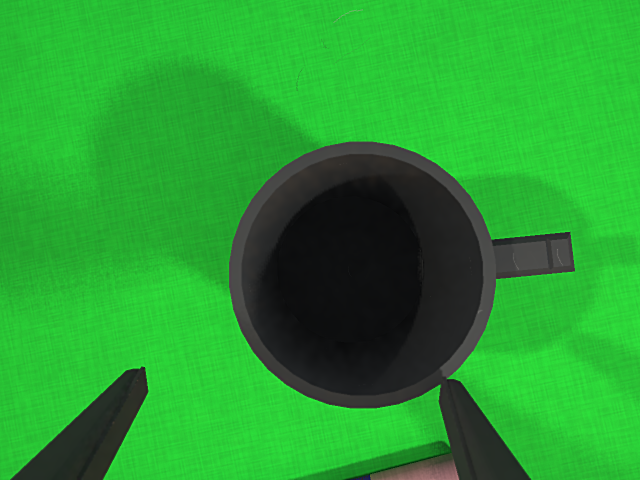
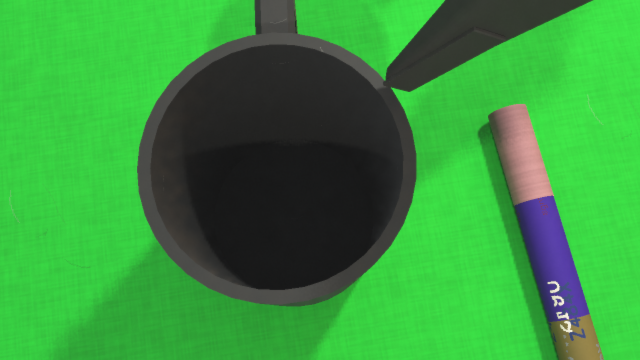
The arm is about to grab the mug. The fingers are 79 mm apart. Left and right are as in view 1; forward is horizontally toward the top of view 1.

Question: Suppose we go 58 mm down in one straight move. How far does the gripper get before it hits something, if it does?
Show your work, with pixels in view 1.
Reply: Path of the gripper's tip: [292, 384] to [304, 348]
Height above the table: 101 mm to 43 mm
After 3 mm, a finger hits the mug at [438, 384].
Answer: About 3 mm
